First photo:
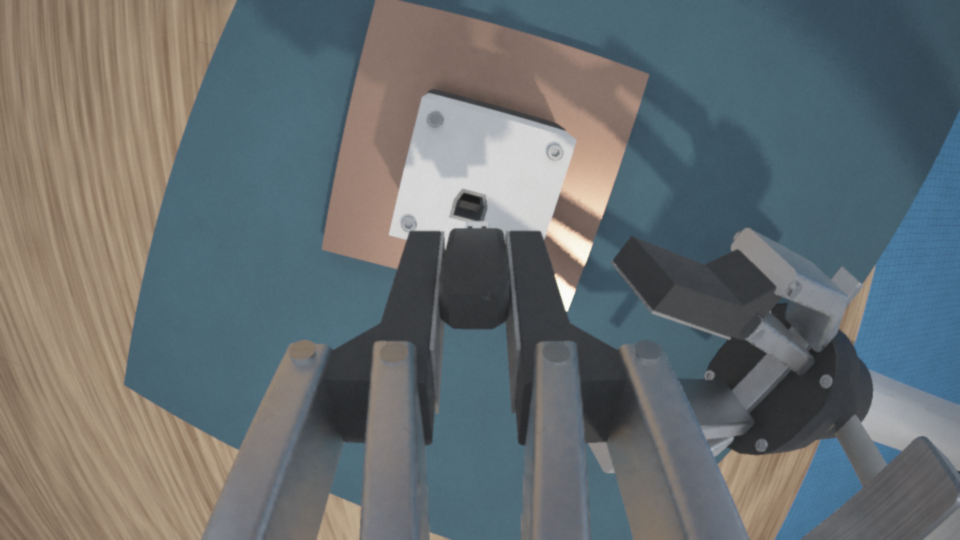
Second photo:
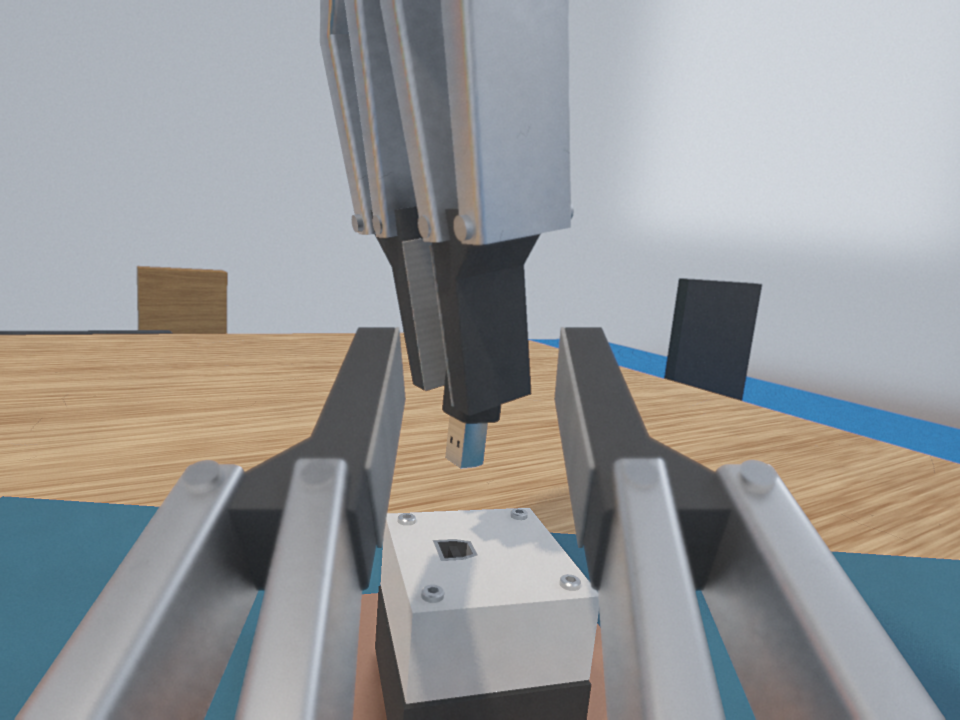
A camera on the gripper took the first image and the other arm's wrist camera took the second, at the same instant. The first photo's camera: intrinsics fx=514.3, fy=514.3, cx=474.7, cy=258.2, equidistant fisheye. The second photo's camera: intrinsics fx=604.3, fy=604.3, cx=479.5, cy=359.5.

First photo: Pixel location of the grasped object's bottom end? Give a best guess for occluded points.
(477, 234)
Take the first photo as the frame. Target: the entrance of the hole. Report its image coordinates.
(469, 206)
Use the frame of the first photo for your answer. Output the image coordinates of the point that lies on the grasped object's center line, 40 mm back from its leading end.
(474, 293)
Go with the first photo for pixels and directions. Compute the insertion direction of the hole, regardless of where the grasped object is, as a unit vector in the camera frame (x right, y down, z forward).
[0.00, -0.36, 0.93]
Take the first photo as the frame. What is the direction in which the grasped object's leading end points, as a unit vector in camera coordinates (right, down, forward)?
[0.02, -0.33, 0.94]
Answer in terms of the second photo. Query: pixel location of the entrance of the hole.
(455, 549)
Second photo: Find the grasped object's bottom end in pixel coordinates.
(465, 462)
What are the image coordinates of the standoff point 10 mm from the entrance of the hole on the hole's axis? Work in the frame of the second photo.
(458, 513)
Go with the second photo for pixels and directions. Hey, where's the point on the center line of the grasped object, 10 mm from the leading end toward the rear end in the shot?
(469, 424)
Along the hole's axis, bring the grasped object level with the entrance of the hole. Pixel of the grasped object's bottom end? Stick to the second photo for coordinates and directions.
(457, 553)
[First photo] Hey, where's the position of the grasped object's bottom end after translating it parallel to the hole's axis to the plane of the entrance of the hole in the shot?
(476, 208)
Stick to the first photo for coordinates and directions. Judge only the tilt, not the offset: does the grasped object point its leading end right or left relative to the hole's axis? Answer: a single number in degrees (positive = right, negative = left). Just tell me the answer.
1
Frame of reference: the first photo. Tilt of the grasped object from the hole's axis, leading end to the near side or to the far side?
Far side
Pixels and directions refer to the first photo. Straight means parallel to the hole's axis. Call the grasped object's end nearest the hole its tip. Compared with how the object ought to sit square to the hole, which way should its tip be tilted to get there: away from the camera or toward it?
Toward it
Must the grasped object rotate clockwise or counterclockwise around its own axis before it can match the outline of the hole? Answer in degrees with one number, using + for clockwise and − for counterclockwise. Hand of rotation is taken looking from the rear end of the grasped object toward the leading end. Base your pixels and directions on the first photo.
15
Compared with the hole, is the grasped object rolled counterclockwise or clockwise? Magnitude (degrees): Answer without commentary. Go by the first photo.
Counterclockwise, 15°
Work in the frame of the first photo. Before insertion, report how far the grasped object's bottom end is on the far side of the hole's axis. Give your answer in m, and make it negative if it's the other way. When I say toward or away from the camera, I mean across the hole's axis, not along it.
0.0006
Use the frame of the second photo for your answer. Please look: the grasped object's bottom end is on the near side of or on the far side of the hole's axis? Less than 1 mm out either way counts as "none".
Near side
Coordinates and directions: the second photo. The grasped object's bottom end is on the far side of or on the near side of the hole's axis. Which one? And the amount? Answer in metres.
Near side, 0.0022 m
